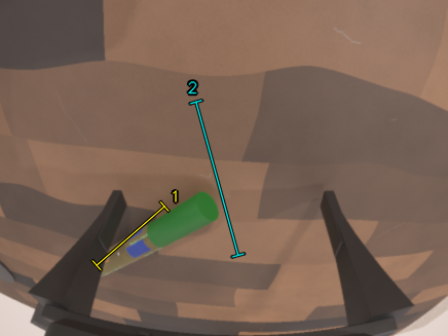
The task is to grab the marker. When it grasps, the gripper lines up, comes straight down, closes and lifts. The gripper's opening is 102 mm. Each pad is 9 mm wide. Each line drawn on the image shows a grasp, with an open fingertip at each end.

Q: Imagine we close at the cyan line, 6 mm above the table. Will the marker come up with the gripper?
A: No.
